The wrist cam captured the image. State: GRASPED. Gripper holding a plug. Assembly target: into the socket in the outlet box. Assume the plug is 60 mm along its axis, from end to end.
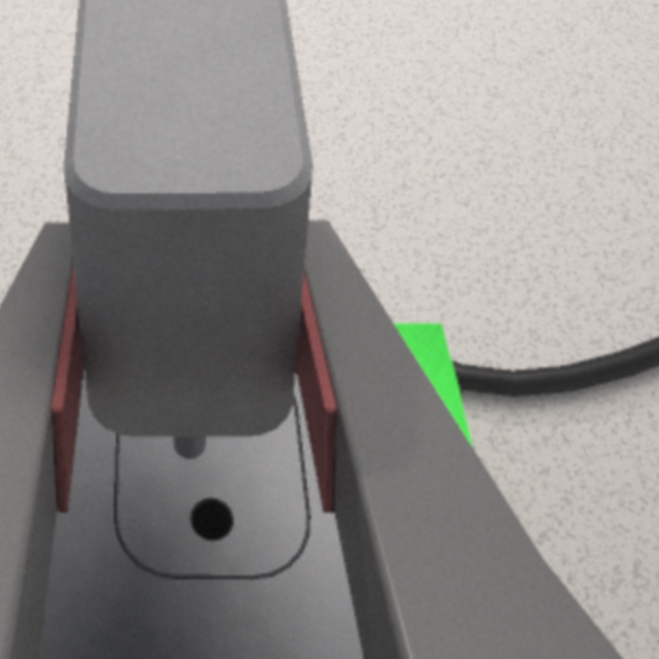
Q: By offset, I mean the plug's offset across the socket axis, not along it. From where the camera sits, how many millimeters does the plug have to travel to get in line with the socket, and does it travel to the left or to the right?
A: 3.1 mm, to the right
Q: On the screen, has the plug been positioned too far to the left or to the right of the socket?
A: It has been positioned too far to the left.
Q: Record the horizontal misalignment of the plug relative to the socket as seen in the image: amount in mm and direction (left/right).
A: 3.1 mm left
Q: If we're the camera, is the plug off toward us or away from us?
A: toward us
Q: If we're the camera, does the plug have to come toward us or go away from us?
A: away from us
